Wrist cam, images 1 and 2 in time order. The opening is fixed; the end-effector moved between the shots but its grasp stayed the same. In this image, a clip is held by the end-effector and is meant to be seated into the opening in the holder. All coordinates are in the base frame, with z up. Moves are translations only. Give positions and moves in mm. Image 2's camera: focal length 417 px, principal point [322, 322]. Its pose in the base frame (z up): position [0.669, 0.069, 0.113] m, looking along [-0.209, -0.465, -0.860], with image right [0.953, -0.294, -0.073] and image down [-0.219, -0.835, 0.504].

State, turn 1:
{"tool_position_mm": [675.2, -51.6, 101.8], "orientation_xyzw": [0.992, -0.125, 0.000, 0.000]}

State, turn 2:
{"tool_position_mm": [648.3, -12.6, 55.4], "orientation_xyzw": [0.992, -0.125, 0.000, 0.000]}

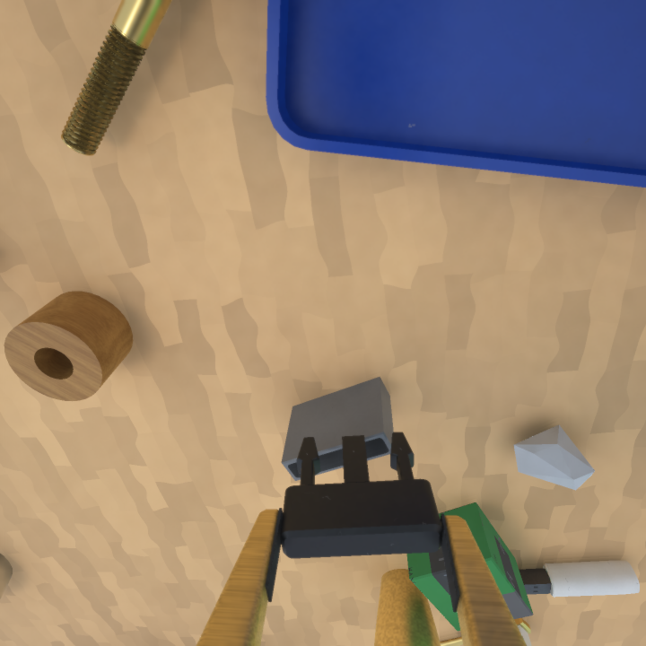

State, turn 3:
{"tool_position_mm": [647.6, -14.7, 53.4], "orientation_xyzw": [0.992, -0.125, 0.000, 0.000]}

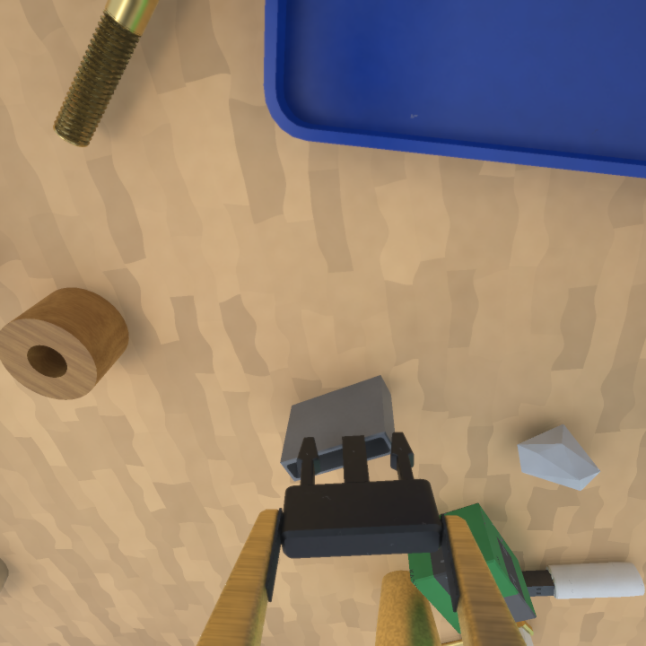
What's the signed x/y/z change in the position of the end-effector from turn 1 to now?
[-27.6, 36.9, -48.4]
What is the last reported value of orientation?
[0.992, -0.125, 0.000, 0.000]
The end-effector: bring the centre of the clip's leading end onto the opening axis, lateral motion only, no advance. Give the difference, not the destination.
[-6.9, -7.0, 0.0]
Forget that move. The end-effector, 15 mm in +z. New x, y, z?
[647.6, -14.7, 68.4]
